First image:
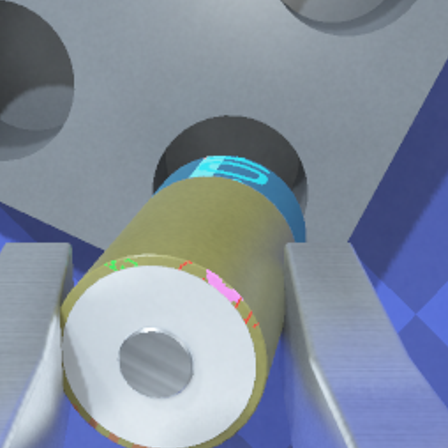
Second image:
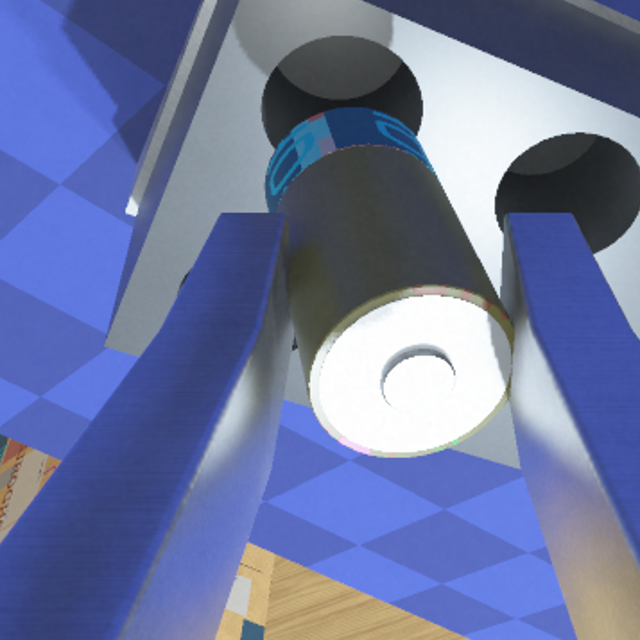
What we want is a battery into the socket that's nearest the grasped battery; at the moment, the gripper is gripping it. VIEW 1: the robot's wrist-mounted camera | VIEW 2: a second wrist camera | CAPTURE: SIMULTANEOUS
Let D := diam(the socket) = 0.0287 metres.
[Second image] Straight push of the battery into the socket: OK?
Not yet. Tilt the battery's rear end 8 deg left and 2 deg away from the camera, pivoting on its tip. Then slide it straight in.
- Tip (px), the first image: [225, 234]
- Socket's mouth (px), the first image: [229, 193]
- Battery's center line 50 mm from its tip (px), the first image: [157, 360]
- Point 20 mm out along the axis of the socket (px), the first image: [227, 220]
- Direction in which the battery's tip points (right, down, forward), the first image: [0.20, -0.36, 0.91]
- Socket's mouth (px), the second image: [342, 111]
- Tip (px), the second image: [347, 182]
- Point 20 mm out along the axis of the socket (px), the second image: [345, 168]
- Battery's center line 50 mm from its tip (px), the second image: [416, 377]
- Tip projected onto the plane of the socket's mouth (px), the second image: [343, 108]
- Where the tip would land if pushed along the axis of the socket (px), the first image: [228, 197]
